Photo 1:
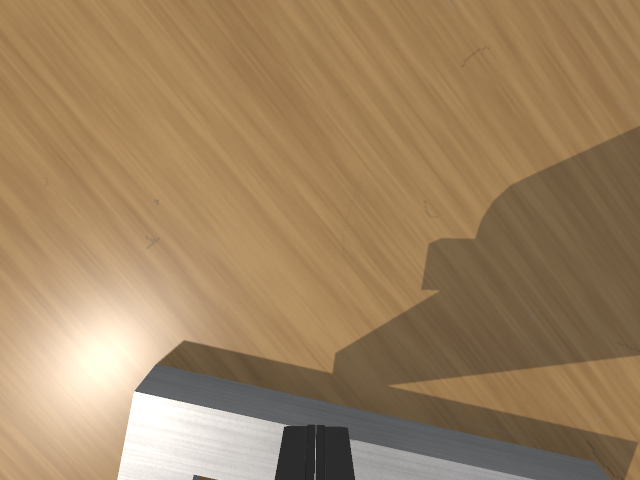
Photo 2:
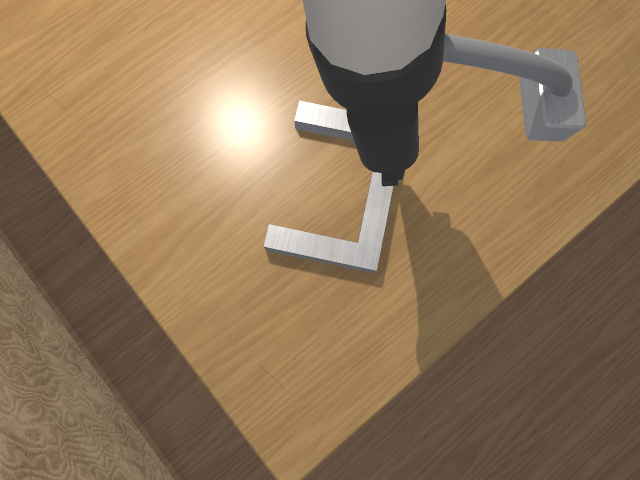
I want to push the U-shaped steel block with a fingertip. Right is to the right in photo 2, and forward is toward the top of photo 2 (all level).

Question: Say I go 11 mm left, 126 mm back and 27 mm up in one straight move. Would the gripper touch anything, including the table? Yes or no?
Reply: No
